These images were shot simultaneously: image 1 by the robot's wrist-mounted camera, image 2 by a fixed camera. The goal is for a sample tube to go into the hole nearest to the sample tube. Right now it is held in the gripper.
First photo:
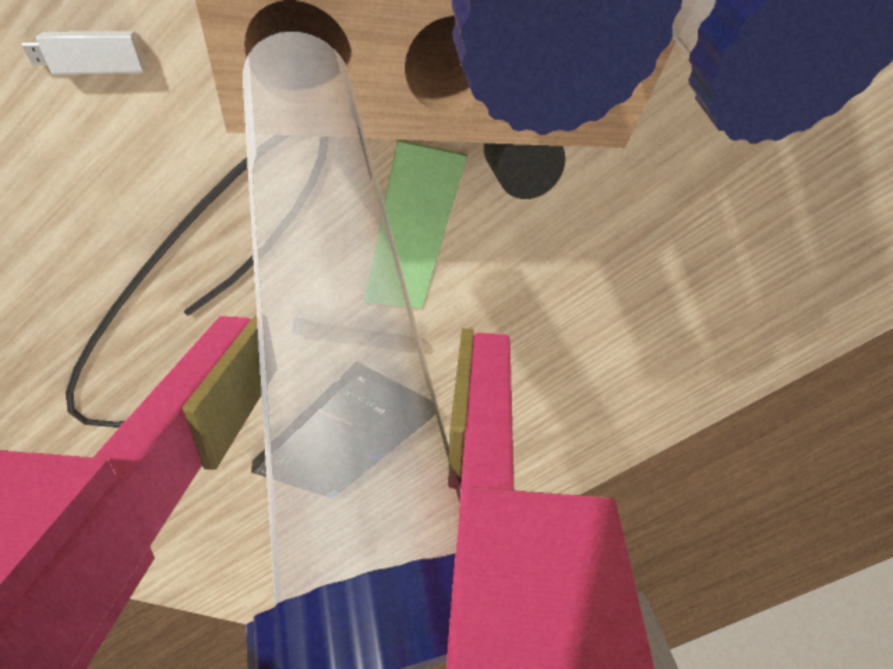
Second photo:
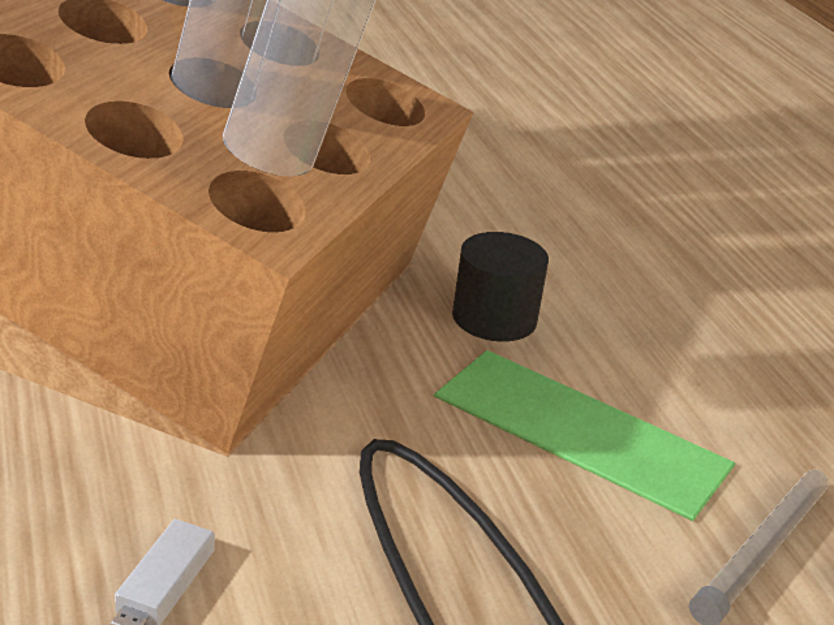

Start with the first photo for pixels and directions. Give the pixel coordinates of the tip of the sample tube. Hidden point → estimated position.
(298, 84)
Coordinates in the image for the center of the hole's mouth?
(300, 56)
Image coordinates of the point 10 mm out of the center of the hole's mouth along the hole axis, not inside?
(299, 75)
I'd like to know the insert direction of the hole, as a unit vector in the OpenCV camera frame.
[-0.16, -0.82, 0.55]
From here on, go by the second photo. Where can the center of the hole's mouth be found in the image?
(257, 200)
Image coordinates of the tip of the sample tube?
(267, 152)
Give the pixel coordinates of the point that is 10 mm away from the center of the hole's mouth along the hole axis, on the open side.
(265, 174)
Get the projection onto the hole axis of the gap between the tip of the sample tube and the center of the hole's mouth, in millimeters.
17.5
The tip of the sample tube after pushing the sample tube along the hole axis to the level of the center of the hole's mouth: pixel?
(253, 198)
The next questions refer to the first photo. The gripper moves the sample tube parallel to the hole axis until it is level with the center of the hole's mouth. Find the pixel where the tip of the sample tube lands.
(299, 51)
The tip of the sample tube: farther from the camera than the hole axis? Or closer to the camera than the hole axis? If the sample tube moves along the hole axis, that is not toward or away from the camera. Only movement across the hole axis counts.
Closer
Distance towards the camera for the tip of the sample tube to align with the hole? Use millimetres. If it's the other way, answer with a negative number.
-1.5
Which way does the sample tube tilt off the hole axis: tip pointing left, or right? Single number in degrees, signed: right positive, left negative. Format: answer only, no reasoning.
-6
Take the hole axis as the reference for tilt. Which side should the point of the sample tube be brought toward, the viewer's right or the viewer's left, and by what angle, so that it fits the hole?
The viewer's right, 6°
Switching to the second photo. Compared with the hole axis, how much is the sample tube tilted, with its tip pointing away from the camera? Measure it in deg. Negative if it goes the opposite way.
-5
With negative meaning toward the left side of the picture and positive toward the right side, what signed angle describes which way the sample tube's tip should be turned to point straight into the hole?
+2°
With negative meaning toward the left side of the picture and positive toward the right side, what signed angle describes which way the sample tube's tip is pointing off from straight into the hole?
-2°
